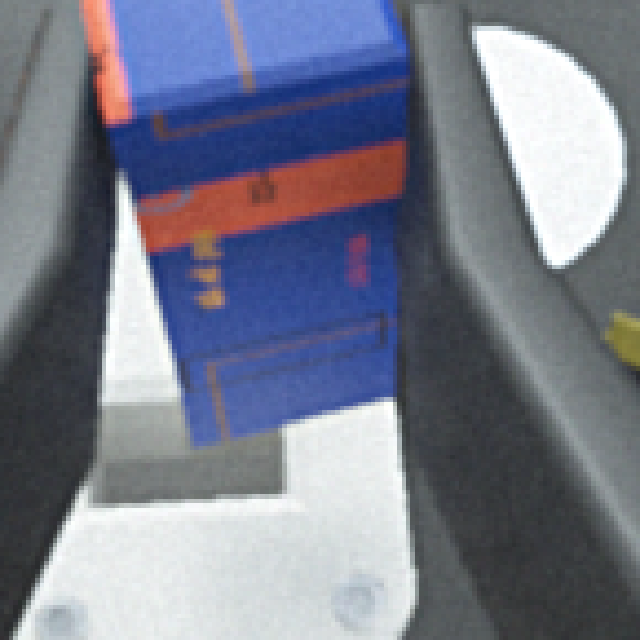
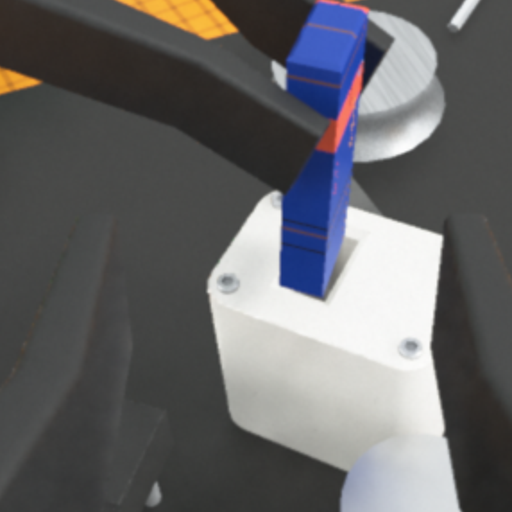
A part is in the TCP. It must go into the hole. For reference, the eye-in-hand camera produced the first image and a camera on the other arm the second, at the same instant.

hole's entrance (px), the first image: (185, 444)
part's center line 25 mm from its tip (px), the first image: (269, 269)
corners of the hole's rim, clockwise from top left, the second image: (318, 221), (360, 235), (324, 297), (281, 282)
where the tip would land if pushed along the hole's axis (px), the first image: (280, 412)
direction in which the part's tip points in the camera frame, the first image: [0.06, 0.57, 0.82]
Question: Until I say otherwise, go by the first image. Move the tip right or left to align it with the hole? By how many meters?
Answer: 0.0099 m left
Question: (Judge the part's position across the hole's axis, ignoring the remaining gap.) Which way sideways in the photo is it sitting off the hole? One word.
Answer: right
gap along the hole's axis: 0.0108 m
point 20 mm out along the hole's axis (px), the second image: (319, 200)
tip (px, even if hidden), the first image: (282, 379)
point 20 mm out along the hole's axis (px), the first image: (177, 382)
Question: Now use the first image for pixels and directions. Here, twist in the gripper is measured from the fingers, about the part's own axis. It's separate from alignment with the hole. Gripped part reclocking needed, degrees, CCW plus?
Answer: -13°
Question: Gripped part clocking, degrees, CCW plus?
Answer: +13°
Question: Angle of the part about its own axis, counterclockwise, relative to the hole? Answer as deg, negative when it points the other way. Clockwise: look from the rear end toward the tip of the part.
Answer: +9
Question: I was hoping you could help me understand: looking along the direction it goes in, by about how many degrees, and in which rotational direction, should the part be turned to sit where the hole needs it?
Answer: 9° clockwise
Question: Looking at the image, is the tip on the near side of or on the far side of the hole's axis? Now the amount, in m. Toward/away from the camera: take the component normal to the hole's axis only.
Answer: 0.0029 m to the far side
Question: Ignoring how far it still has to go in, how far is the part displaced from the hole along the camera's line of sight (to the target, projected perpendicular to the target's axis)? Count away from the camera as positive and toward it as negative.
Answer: +2.9 mm
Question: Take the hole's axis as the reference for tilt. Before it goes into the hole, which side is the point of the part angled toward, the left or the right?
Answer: It's angled toward the right.
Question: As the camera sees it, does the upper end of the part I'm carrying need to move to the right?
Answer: Yes
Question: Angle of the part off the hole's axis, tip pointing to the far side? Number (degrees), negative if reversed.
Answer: -4
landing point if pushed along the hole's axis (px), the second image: (314, 292)
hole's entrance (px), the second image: (321, 258)
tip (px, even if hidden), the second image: (312, 262)
